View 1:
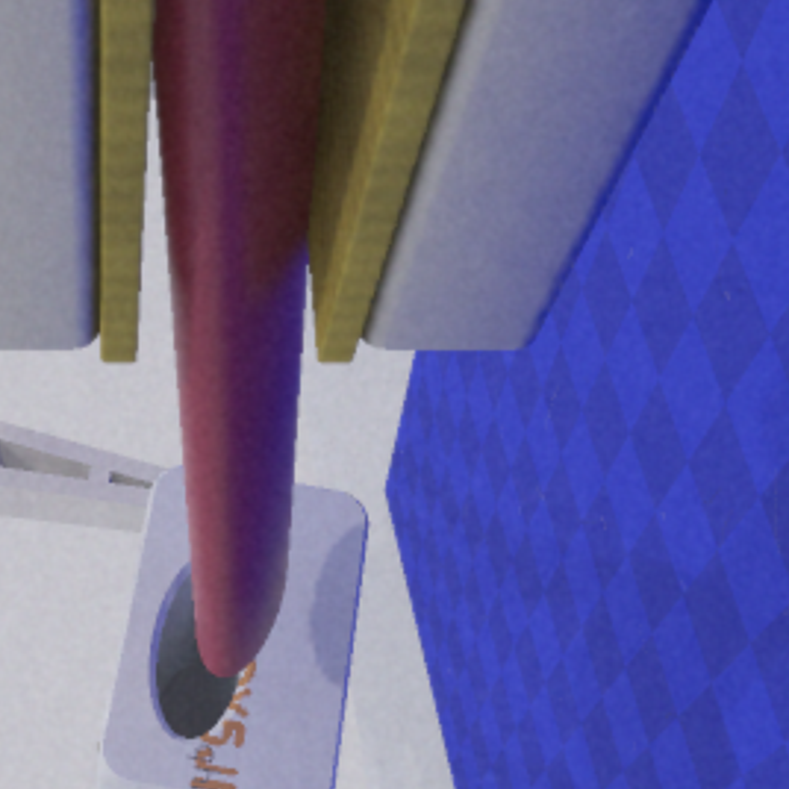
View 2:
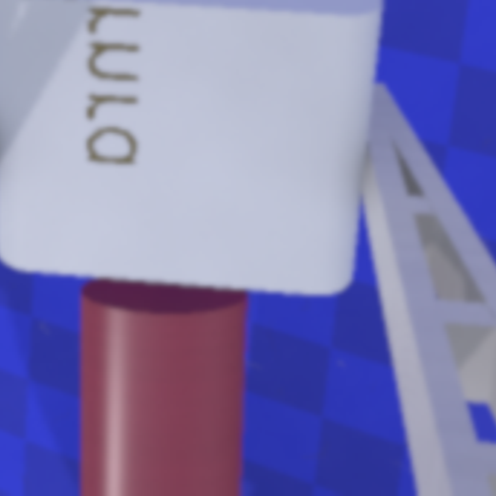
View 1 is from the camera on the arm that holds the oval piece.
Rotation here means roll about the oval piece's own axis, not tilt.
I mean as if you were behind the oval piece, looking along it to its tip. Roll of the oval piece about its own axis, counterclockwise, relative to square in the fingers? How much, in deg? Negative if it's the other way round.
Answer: -15
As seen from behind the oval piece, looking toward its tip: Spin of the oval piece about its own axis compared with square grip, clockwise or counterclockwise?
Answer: Clockwise
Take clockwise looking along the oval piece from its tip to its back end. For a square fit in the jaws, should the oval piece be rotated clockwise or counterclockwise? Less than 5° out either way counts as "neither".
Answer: Clockwise
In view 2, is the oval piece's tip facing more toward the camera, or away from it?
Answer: Toward
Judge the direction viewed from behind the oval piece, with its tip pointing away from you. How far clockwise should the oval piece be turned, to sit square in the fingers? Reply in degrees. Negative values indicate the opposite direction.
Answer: -15
